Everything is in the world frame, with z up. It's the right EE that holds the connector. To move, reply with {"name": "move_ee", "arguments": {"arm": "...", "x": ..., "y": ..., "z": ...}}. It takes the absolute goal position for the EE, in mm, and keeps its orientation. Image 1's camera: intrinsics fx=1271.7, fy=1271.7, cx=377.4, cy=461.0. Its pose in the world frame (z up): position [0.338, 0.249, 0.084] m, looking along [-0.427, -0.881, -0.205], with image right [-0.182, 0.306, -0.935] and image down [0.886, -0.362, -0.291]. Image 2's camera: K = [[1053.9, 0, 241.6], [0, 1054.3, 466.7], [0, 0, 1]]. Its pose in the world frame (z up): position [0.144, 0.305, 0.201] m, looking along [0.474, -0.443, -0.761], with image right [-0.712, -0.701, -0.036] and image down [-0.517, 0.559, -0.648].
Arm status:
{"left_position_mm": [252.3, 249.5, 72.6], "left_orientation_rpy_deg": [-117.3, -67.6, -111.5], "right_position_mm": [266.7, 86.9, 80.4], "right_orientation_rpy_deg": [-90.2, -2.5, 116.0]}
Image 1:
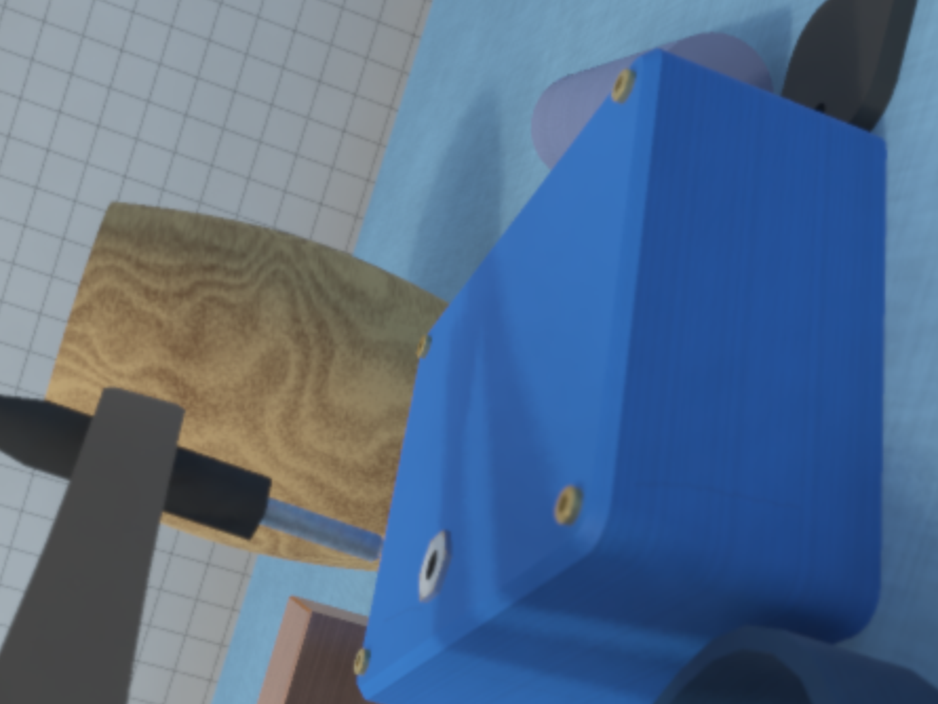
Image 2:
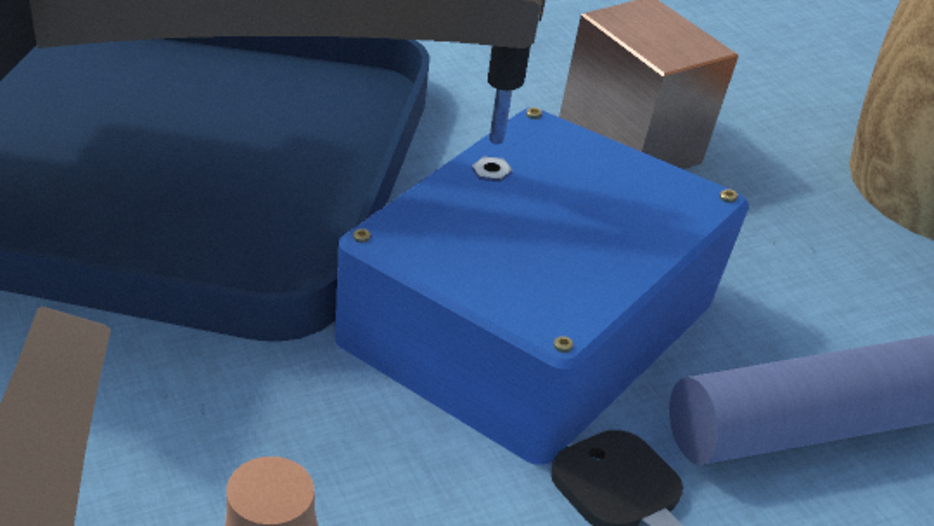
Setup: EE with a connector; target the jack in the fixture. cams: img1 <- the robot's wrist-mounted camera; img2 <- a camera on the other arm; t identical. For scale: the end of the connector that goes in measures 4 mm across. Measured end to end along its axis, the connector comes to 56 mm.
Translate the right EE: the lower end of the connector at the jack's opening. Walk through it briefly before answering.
Now at [266.7, 86.9, 80.4]
Move by [0.0, 0.0, -7.9]
x: 266.7 + 0.0 = 266.7
y: 86.9 + 0.0 = 86.9
z: 80.4 - 7.9 = 72.5
Answer: {"name": "move_ee", "arguments": {"arm": "right", "x": 266.7, "y": 86.9, "z": 72.5}}
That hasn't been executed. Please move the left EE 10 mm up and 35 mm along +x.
{"name": "move_ee", "arguments": {"arm": "left", "x": 287.3, "y": 249.5, "z": 82.6}}
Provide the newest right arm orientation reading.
[-90.2, -2.5, 116.0]
